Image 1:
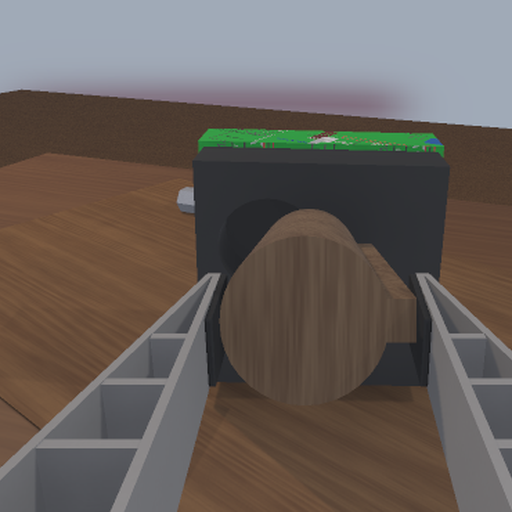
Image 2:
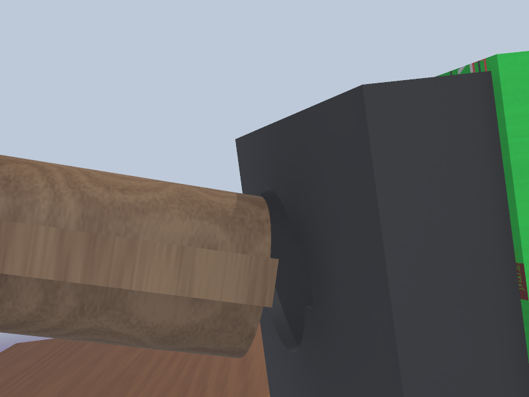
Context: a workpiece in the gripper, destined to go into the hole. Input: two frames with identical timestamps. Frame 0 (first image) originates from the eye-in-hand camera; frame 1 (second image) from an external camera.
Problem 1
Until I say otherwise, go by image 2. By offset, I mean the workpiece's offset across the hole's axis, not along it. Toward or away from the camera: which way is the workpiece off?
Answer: Toward the camera
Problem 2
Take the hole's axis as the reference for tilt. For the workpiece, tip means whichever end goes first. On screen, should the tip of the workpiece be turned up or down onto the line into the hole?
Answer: up
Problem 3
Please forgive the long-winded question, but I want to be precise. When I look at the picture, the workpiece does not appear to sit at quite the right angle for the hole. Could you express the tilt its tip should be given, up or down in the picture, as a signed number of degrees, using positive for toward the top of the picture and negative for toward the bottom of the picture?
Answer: +16.4°
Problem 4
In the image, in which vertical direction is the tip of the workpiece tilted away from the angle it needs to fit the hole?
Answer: Down
